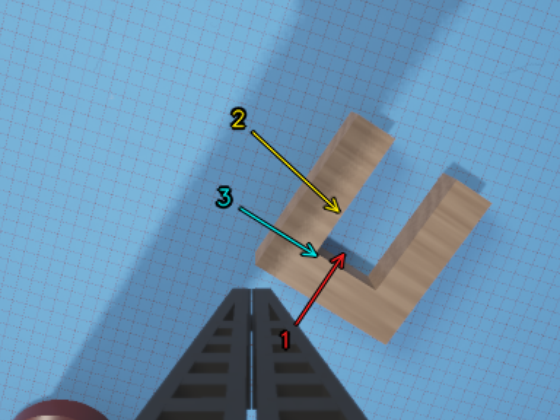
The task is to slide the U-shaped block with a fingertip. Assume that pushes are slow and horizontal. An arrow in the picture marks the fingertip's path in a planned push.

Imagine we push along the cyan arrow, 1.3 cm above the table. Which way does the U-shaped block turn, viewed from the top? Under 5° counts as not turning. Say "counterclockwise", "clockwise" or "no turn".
counterclockwise
